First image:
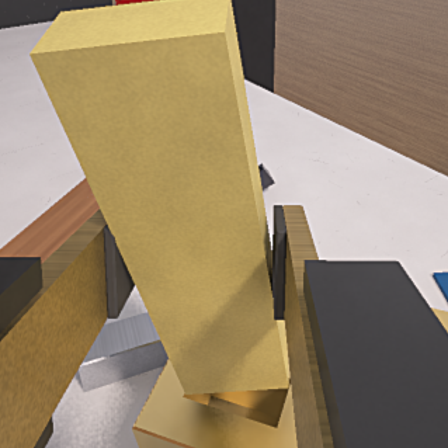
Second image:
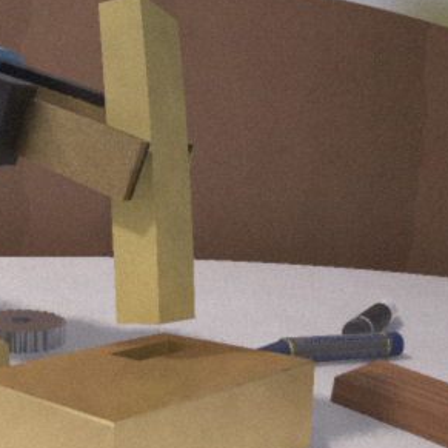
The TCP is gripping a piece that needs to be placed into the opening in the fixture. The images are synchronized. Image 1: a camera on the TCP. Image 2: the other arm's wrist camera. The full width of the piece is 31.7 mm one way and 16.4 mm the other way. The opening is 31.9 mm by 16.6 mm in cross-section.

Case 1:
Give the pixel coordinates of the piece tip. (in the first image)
(237, 365)
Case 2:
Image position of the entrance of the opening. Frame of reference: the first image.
(238, 387)
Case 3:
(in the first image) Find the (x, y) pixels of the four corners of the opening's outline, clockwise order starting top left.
(203, 352), (292, 378), (277, 428), (182, 397)
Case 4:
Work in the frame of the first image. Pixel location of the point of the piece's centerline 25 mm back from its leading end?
(224, 321)
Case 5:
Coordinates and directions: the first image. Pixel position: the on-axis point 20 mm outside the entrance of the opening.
(234, 353)
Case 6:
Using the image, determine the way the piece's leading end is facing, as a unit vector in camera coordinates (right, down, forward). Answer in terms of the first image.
[0.12, 0.77, 0.63]
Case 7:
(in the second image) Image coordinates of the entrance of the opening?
(155, 349)
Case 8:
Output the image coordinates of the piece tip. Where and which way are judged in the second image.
(157, 321)
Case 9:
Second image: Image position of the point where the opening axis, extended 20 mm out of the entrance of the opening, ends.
(153, 295)
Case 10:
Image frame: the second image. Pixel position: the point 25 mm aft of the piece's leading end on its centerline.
(155, 251)
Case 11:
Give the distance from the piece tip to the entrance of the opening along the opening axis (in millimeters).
10.9 mm
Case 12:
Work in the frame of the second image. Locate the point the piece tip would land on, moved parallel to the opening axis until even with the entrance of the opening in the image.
(158, 350)
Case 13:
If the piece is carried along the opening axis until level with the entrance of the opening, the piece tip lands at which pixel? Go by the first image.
(239, 383)
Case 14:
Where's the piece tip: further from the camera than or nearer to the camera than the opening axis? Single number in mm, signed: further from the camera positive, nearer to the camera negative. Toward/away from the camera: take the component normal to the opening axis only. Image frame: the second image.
-1.0
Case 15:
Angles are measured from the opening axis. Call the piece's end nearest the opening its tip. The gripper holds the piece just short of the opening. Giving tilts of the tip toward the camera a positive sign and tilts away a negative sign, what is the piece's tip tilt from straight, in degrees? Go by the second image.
+6°
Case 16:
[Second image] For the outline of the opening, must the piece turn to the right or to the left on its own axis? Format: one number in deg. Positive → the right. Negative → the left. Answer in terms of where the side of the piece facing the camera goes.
-19
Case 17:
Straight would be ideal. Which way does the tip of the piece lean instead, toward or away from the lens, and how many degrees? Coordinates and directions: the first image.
Away from the lens, 2°
